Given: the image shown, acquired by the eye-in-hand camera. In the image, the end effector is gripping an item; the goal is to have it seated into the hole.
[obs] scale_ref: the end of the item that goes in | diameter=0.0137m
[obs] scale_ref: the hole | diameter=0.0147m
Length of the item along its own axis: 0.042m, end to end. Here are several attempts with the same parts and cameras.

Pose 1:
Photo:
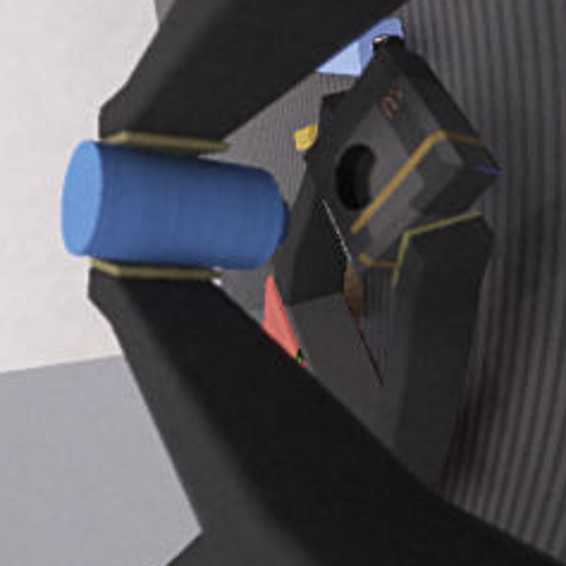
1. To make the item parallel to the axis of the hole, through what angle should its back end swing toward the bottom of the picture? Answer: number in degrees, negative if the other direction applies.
3

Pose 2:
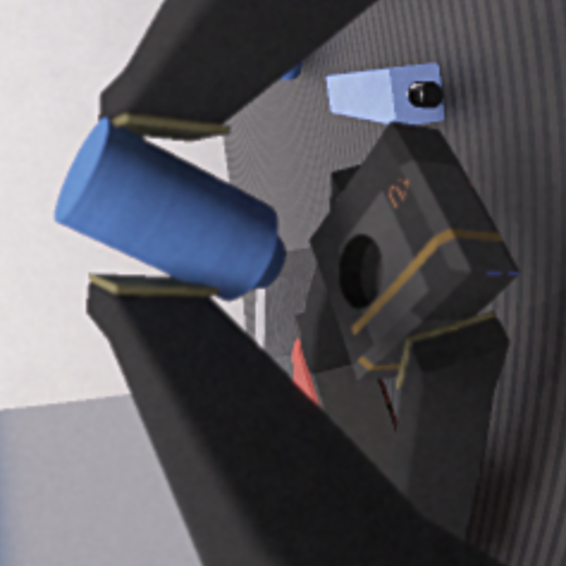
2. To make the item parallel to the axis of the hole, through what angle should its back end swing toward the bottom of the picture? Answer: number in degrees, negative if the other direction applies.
21

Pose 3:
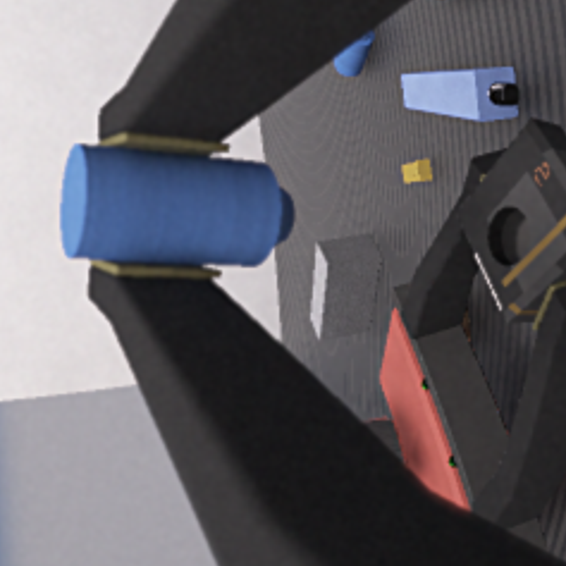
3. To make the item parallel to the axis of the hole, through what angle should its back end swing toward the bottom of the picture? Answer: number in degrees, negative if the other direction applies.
0

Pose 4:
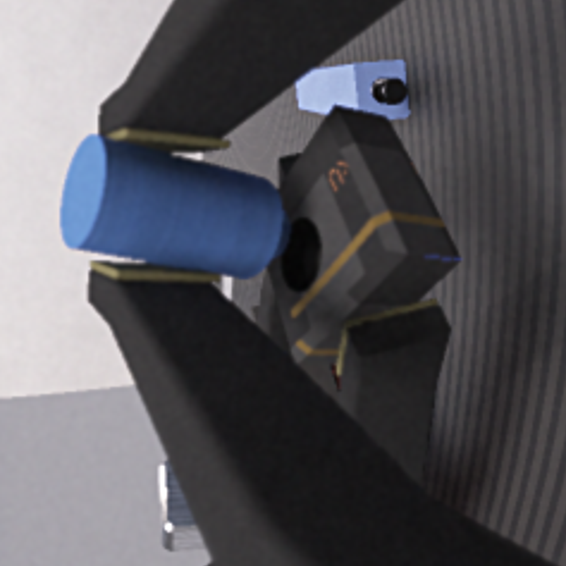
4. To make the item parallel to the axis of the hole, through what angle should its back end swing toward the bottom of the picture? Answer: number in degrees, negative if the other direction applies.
5

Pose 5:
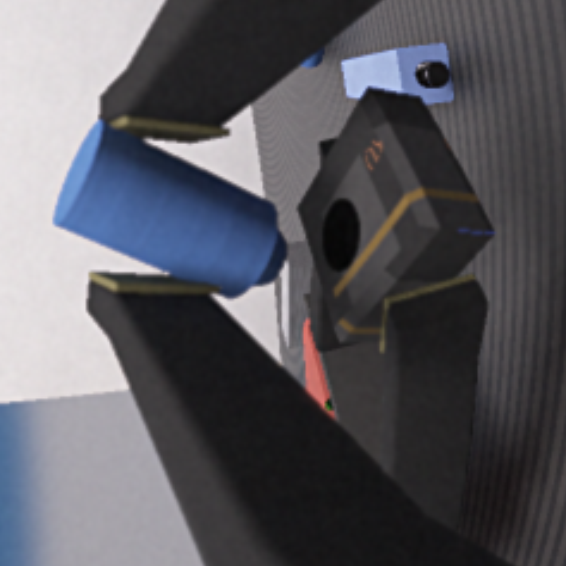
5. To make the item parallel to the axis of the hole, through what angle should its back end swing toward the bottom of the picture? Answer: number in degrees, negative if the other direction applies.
19

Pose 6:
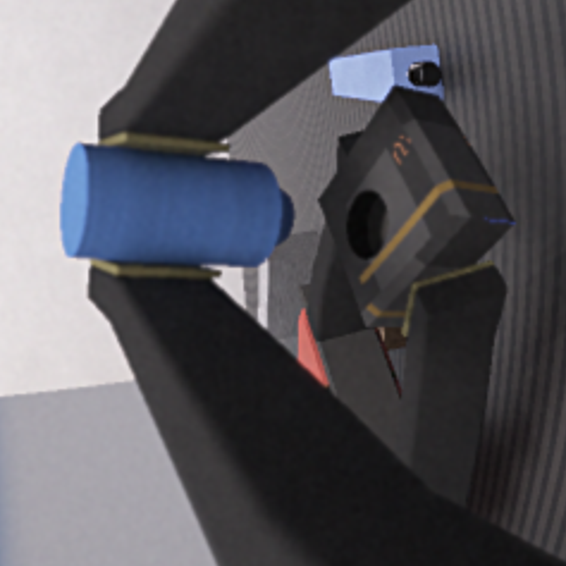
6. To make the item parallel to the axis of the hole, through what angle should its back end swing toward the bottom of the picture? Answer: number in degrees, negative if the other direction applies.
0

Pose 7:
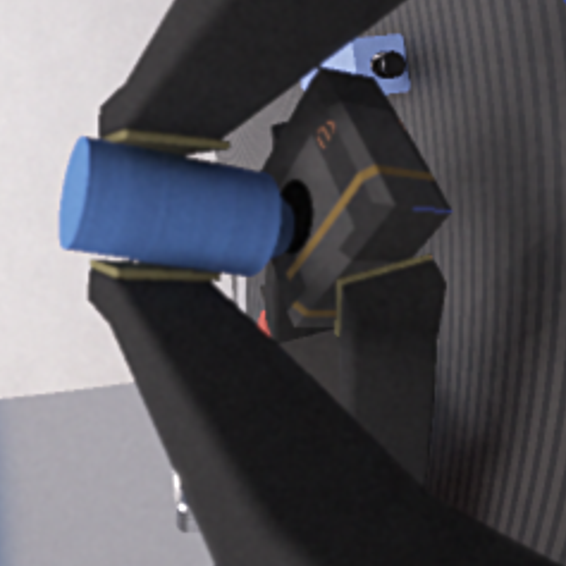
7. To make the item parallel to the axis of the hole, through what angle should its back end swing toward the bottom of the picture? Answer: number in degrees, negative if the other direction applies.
6

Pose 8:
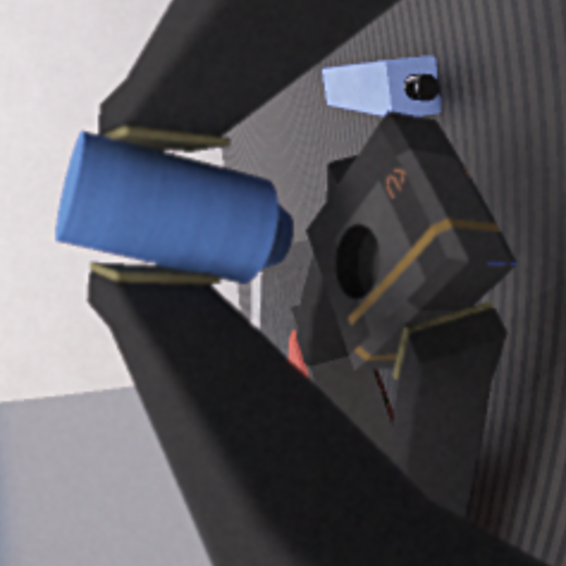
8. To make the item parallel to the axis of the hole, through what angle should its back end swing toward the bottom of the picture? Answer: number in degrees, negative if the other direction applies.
10
